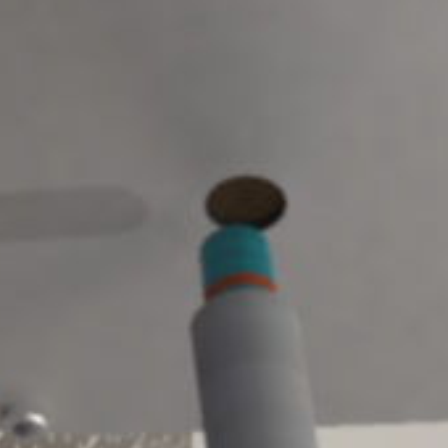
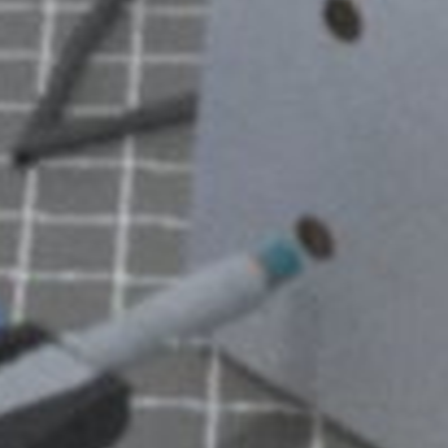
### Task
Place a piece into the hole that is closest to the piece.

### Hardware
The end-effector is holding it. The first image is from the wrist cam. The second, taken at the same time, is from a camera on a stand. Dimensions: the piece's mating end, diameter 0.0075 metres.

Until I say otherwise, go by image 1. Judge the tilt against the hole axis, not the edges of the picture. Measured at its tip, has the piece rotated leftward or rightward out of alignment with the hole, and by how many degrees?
Leftward, 5°

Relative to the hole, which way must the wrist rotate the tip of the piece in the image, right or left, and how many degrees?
Right, 5 degrees

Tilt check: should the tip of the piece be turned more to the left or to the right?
right

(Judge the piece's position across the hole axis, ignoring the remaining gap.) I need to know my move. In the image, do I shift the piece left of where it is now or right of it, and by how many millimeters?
Right of it, 1.4 mm

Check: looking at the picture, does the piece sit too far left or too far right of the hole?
Too far left

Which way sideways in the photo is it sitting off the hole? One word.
left
